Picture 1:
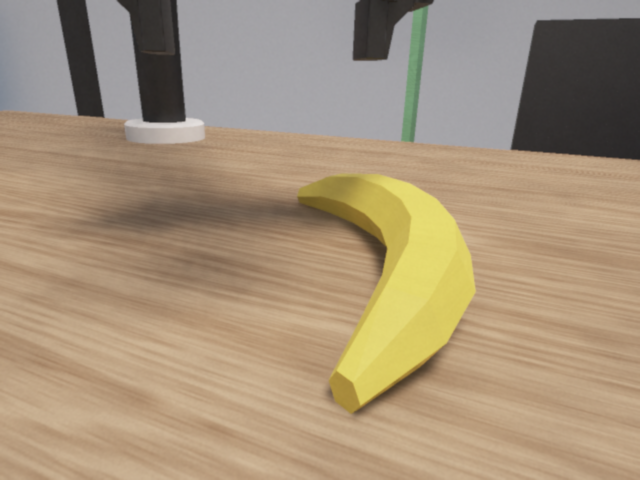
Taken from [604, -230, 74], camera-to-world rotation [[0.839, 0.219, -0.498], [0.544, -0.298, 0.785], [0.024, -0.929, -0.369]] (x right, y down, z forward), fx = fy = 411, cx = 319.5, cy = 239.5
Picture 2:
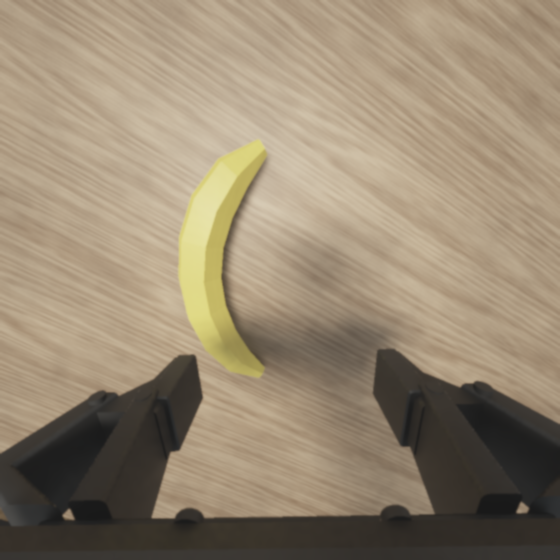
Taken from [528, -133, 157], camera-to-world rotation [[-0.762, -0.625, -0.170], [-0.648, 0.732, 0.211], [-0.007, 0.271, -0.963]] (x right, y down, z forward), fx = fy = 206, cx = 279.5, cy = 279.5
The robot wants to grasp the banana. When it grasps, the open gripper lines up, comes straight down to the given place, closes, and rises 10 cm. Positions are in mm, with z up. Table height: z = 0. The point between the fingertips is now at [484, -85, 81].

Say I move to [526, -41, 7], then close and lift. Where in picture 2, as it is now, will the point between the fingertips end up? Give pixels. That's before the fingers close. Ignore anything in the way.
[208, 315]

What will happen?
It's held firmly, and lifts cleanly.

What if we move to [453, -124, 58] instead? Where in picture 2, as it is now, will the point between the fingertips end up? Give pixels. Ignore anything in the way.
[376, 330]

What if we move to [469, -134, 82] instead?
[394, 320]

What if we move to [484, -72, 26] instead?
[272, 331]

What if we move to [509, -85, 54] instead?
[251, 315]

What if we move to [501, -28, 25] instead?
[217, 357]

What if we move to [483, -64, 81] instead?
[257, 405]

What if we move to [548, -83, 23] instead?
[208, 262]

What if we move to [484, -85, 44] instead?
[285, 331]
